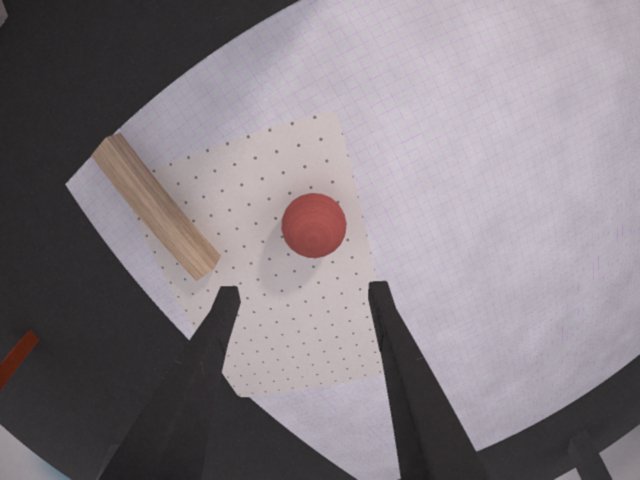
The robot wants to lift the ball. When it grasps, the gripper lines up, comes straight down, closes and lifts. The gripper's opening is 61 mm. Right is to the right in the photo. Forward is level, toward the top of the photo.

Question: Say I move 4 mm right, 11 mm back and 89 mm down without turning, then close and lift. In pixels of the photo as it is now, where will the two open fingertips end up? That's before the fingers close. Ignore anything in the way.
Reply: [271, 235] and [355, 232]

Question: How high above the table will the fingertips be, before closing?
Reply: 42 mm

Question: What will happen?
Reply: It slips out of the fingers as they lift.
